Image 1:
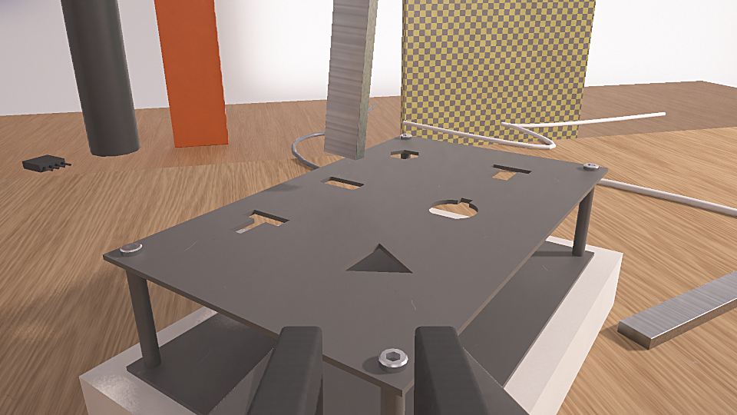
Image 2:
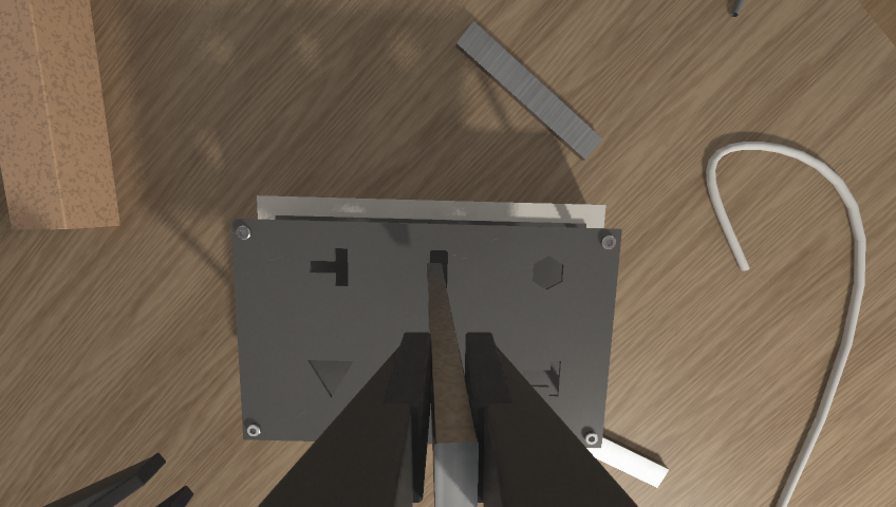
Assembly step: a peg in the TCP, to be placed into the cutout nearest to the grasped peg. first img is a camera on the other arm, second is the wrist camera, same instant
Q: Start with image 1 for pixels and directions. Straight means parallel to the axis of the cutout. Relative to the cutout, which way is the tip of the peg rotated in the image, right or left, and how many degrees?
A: Left, 5.6 degrees
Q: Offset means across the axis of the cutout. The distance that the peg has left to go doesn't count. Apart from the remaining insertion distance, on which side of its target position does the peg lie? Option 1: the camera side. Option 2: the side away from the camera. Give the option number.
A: 1
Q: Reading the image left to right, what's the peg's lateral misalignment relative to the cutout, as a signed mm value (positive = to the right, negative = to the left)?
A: +1.0 mm
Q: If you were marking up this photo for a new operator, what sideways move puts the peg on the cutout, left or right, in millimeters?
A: Left, 1.0 mm
